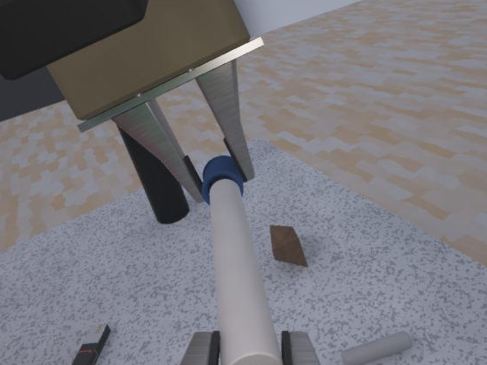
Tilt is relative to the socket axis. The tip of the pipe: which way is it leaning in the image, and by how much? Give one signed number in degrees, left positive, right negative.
5°
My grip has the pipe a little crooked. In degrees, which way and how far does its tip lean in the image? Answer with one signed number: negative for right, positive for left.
5°
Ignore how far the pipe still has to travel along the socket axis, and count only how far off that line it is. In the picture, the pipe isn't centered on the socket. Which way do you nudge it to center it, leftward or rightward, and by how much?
Leftward, 1.6 mm
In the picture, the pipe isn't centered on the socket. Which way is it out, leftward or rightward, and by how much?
Rightward, 1.6 mm
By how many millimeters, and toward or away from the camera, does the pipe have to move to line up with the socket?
5.0 mm away from the camera.
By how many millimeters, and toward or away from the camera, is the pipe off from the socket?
5.0 mm toward the camera.
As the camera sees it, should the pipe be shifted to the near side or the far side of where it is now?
the far side
